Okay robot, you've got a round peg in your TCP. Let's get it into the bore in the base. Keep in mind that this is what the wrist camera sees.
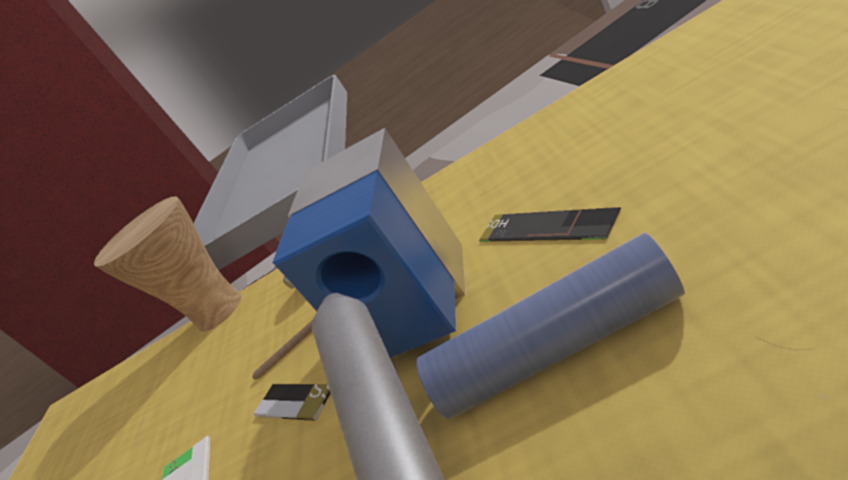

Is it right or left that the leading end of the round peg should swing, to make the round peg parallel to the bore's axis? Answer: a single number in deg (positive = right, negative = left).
19
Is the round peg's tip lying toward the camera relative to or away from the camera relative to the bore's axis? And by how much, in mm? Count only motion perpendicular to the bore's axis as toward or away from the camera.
Toward, 4 mm
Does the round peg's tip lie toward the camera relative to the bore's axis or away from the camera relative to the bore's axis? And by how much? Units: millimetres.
Toward, 4 mm
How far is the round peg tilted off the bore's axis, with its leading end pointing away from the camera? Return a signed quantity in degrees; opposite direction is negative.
10
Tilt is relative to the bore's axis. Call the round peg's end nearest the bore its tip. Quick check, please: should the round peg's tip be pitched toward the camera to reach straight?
Yes
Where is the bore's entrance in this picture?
(350, 278)
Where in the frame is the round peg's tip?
(333, 302)
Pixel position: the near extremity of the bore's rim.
(355, 255)
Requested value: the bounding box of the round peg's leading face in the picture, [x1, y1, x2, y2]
[322, 293, 344, 311]
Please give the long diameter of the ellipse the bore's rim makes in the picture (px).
61 px
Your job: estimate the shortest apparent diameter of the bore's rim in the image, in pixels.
47 px
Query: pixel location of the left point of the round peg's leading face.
(322, 302)
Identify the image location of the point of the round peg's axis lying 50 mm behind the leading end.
(376, 416)
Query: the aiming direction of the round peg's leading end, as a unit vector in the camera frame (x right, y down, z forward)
[-0.34, -0.47, 0.82]
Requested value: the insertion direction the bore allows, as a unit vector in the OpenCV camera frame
[0.02, -0.57, 0.82]
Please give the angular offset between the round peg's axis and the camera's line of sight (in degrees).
37 degrees
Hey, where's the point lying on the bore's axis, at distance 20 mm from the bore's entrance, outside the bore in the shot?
(342, 318)
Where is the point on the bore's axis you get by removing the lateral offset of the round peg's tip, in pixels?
(343, 313)
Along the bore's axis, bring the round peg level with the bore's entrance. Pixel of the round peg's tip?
(341, 268)
